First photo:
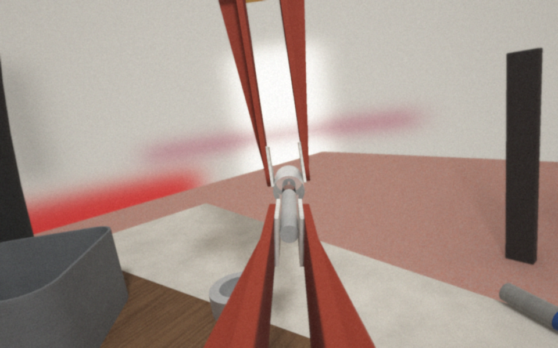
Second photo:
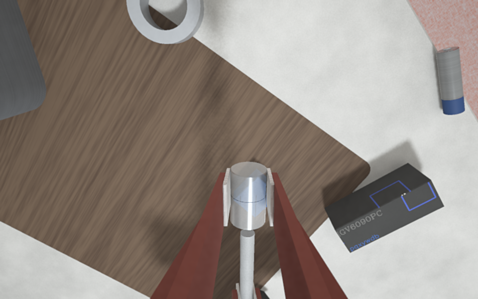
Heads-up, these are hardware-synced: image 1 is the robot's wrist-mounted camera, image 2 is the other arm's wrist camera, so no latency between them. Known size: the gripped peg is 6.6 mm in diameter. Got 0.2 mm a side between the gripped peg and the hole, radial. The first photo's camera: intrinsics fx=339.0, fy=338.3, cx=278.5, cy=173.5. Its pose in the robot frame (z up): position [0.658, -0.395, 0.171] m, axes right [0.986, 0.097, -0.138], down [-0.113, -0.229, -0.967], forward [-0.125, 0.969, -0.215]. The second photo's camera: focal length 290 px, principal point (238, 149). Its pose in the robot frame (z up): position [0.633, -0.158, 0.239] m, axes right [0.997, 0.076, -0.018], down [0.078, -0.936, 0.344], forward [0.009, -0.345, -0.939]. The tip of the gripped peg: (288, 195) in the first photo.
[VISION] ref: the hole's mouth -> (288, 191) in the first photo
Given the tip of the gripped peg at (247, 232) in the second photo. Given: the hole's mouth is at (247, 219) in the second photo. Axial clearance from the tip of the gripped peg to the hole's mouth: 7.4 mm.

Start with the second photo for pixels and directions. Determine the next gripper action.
It's lined up and straight, so push it straight in.
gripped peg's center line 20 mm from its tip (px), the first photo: (289, 209)
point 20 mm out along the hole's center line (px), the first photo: (288, 203)
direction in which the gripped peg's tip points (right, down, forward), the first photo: [0.03, -0.23, 0.97]
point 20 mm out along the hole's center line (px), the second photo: (247, 254)
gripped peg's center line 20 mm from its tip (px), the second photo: (246, 267)
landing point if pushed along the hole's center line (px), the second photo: (247, 219)
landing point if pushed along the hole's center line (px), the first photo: (288, 191)
